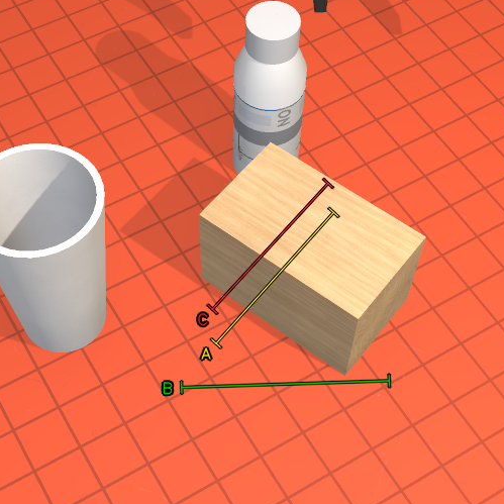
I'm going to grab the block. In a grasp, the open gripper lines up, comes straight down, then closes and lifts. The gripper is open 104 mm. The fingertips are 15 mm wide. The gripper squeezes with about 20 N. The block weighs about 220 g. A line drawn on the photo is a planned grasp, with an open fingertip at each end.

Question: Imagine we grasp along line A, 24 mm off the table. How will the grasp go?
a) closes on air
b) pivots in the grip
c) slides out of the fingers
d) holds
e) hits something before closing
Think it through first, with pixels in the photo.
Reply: Open fingertips: [216, 343] and [333, 212]
Way in: clear.
The fingers overlap it by 37 mm from their tips.
Width at the pads: 59 mm
Once gripped, the pads press on it head-on.
Weight: about 220 g
Center of mass: [307, 258], 9 mm horizontally from the middle of where it's gripped
The pads can hold that.
Answer: d
